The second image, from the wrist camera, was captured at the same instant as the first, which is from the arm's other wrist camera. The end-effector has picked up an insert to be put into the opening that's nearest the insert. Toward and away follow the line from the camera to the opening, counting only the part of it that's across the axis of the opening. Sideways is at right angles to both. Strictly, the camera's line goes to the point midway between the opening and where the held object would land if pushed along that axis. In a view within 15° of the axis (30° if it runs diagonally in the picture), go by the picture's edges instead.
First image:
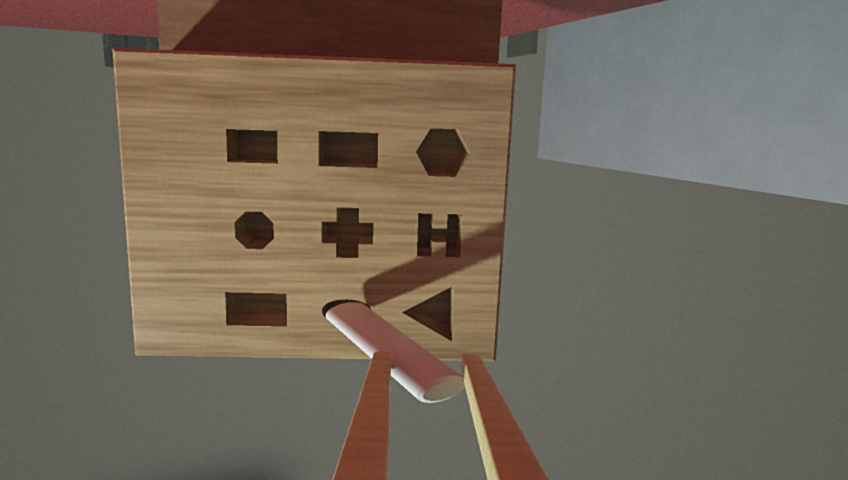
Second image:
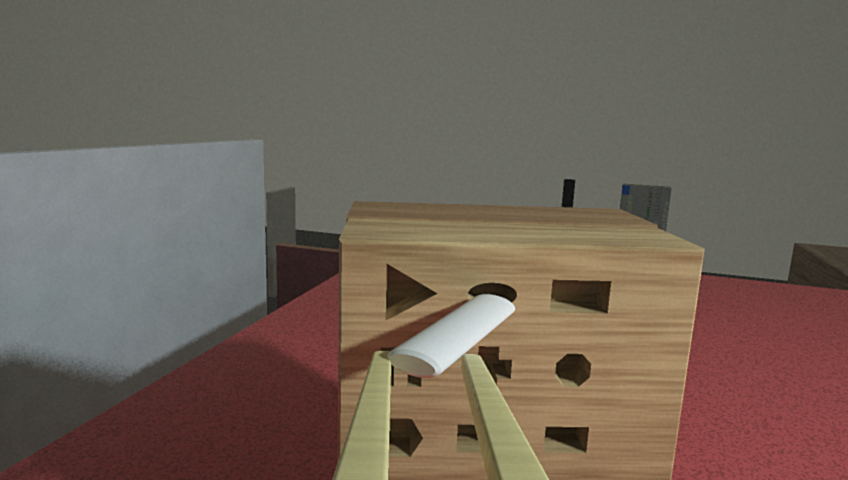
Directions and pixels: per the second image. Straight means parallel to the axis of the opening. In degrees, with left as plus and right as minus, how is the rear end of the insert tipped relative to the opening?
+25°

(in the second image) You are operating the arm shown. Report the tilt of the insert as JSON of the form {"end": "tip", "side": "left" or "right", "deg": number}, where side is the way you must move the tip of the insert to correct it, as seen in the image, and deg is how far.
{"end": "tip", "side": "left", "deg": 25}

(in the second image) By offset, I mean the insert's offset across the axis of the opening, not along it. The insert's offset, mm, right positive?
-0.8 mm

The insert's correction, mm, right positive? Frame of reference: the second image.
0.8 mm

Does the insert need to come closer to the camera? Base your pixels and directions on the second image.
Yes.

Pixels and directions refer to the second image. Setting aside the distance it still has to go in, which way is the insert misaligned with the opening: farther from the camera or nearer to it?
Farther

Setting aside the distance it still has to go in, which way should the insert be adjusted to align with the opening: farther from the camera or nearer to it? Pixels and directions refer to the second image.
Nearer

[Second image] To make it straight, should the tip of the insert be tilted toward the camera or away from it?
The tip should be tilted 17° toward the camera.

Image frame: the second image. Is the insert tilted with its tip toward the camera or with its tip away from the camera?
It's tilted 17° with its tip away from the camera.

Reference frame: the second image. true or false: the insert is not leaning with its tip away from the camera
false
